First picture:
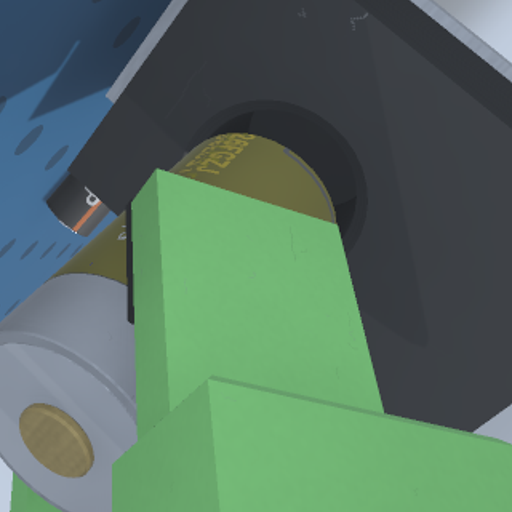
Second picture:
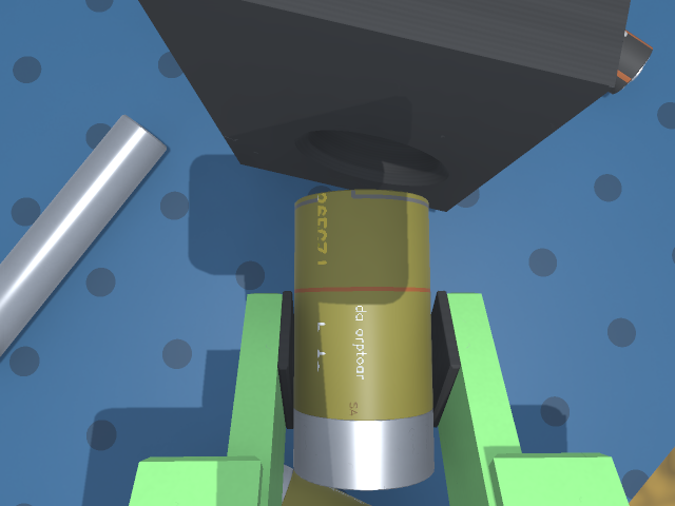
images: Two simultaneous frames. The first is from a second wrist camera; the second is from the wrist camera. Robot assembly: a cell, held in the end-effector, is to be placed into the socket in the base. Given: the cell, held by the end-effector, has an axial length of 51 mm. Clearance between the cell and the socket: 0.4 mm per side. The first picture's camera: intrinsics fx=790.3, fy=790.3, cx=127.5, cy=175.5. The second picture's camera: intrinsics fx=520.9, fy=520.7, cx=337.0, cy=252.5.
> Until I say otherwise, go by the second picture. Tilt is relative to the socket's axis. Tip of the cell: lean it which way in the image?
Right
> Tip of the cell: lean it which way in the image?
Right
